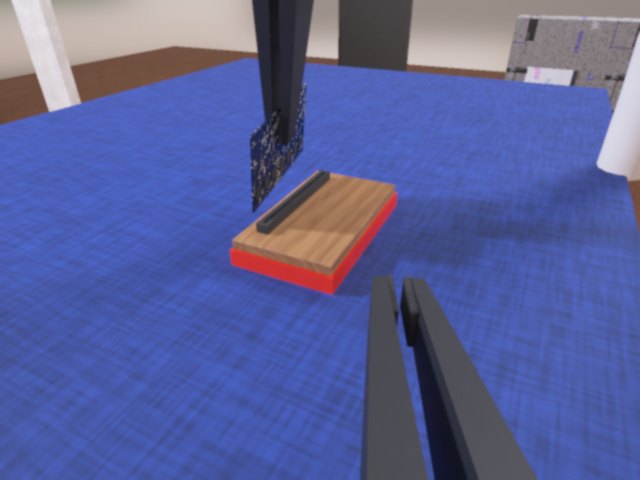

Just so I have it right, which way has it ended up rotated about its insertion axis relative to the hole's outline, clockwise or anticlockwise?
Anticlockwise
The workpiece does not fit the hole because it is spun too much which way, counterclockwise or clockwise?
counterclockwise
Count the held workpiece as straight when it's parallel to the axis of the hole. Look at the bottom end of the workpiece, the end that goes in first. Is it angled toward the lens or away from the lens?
away
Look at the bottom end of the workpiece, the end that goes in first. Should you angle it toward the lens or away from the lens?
toward
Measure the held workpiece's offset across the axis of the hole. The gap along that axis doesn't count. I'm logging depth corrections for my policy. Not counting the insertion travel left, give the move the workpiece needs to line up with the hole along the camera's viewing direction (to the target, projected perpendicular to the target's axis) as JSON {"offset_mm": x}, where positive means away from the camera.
{"offset_mm": -7.8}
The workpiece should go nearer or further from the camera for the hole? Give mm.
Nearer, 7.8 mm.
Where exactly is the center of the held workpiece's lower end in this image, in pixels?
(280, 178)
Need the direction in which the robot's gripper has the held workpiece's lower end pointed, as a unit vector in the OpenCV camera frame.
[-0.08, 0.76, 0.65]
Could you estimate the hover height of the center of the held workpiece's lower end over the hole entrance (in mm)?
11.0
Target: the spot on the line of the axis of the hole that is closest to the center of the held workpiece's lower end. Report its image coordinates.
(296, 182)
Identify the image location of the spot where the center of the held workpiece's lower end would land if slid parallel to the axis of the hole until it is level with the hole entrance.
(280, 191)
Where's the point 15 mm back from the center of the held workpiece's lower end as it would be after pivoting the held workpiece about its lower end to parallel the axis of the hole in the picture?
(278, 160)
